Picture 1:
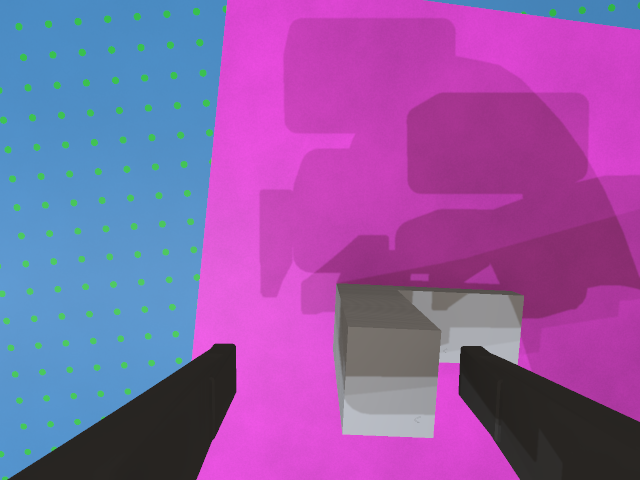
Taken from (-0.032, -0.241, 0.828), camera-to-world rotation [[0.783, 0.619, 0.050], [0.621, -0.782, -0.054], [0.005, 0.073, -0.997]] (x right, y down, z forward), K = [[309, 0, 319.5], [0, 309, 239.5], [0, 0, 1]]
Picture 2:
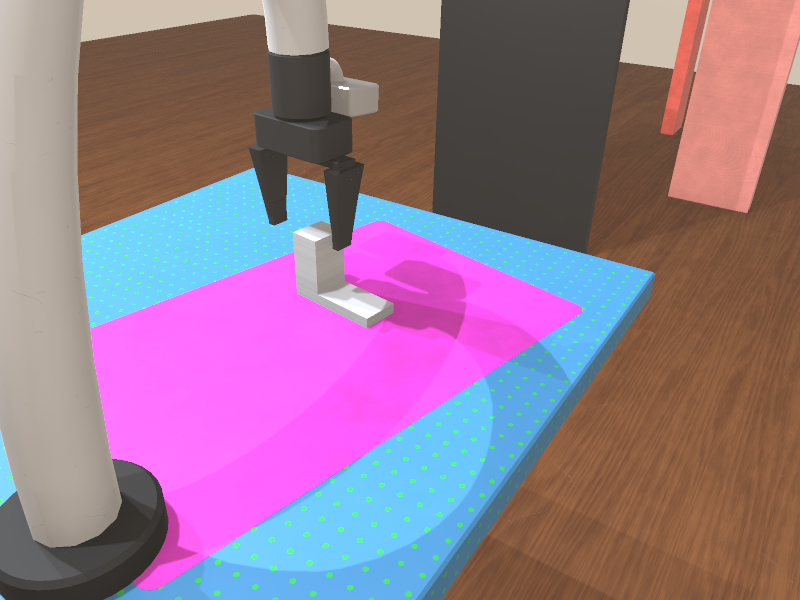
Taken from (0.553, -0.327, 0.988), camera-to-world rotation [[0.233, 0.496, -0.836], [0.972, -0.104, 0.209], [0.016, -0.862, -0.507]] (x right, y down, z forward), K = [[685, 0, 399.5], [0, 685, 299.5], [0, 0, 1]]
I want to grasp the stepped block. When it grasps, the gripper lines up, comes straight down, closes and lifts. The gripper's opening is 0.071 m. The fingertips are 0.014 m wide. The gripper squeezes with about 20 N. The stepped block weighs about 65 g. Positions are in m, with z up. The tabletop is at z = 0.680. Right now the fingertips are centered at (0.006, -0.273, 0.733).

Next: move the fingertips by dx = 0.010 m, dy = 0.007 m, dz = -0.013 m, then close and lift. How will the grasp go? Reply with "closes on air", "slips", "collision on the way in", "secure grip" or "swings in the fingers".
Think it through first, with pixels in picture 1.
Open fingertips: (279, 351) and (475, 353)
Their height above the table: 0.040 m
Way in: clear.
The fingers overlap it by 0.020 m from their tips.
Width at the pads: 0.027 m
Once gripped, the pads press on it head-on.
Weight: about 65 g
Center of mass: (396, 337), 0.011 m horizontally from the middle of where it's gripped
The pads can hold that.
Answer: secure grip
